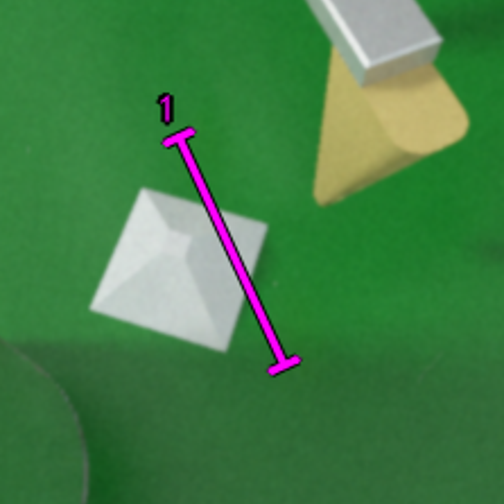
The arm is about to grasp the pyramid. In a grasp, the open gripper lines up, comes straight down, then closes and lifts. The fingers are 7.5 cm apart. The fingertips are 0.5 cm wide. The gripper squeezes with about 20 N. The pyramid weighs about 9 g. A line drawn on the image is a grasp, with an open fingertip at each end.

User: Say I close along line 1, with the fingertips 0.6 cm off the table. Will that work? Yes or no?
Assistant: No
